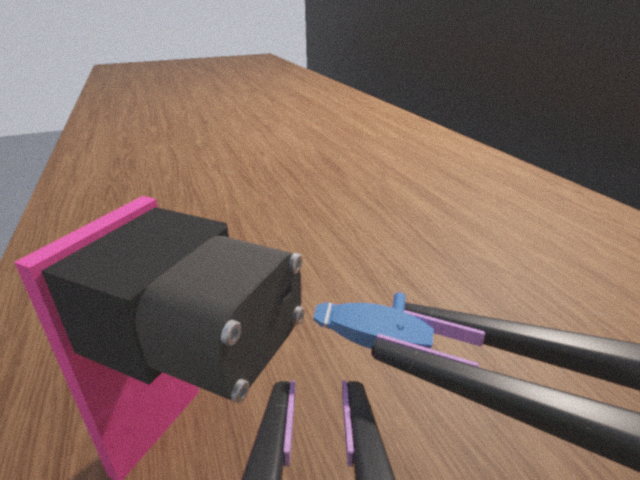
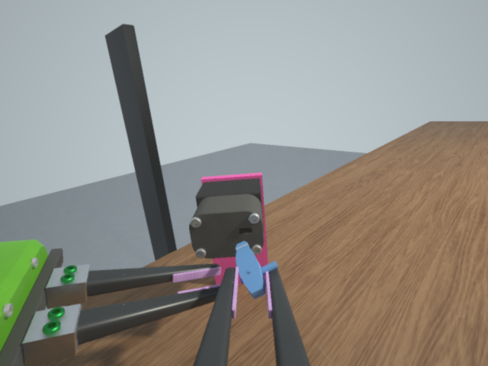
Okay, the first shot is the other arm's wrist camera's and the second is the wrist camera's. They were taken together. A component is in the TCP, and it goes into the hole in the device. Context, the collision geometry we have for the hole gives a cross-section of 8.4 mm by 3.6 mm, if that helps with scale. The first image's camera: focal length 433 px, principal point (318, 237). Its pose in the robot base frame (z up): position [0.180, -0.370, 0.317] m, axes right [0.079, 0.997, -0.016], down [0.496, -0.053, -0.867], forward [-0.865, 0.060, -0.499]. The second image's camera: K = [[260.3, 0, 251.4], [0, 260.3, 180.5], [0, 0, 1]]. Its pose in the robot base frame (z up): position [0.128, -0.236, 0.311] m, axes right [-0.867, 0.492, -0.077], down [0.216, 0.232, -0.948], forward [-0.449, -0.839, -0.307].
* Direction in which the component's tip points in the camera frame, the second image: [-0.26, -0.43, 0.86]
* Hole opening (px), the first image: (285, 294)
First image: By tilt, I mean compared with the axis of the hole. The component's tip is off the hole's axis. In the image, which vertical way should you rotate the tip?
Up
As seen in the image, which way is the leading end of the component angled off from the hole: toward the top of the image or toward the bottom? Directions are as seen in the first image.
bottom
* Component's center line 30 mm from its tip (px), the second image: (254, 281)
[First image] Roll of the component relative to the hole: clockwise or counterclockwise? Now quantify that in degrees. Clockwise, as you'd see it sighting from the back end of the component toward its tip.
Counterclockwise, 17°
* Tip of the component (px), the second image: (241, 243)
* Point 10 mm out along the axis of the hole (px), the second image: (245, 238)
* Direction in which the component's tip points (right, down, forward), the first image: [-0.97, -0.22, 0.08]
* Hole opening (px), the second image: (245, 230)
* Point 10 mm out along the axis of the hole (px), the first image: (312, 301)
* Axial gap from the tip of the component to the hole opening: 12.2 mm
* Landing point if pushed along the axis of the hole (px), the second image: (241, 233)
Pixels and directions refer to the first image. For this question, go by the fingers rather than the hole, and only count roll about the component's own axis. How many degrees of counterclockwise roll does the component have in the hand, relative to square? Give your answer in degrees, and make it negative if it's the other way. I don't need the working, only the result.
20
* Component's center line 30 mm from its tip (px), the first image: (405, 334)
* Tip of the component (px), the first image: (314, 312)
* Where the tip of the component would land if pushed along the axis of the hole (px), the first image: (282, 302)
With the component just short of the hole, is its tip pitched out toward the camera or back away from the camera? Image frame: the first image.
Out toward the camera
